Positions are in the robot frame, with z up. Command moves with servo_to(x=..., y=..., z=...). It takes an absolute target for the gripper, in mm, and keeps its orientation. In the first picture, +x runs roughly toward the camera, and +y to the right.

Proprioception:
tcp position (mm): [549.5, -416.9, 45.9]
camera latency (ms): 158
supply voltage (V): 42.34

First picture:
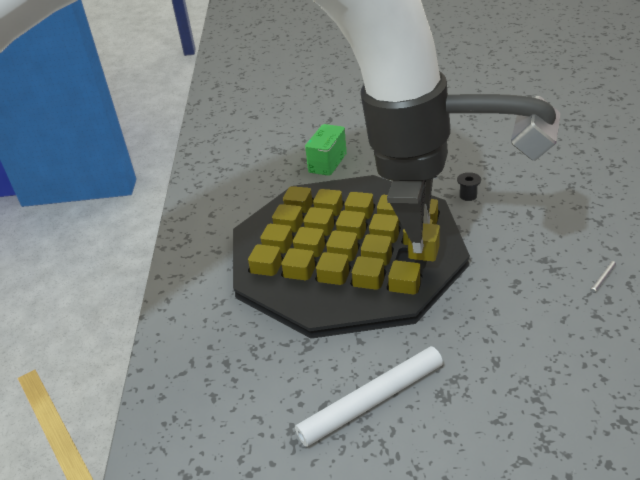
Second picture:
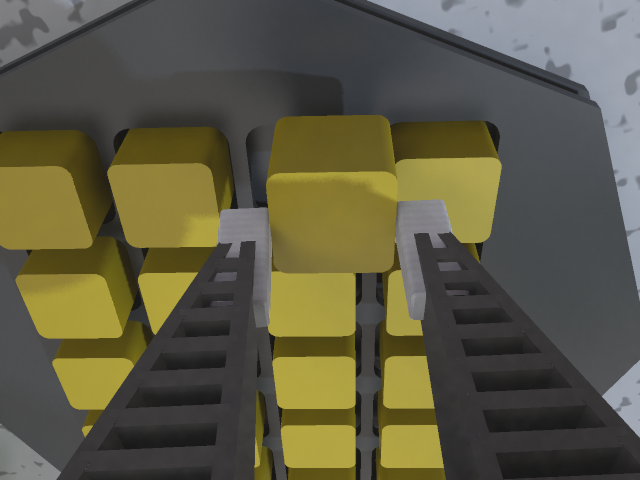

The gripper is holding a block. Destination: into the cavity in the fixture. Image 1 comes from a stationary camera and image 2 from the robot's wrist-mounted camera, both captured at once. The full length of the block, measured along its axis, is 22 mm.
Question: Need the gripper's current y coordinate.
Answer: -416.9
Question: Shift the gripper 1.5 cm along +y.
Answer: servo_to(x=549.5, y=-401.9, z=45.9)
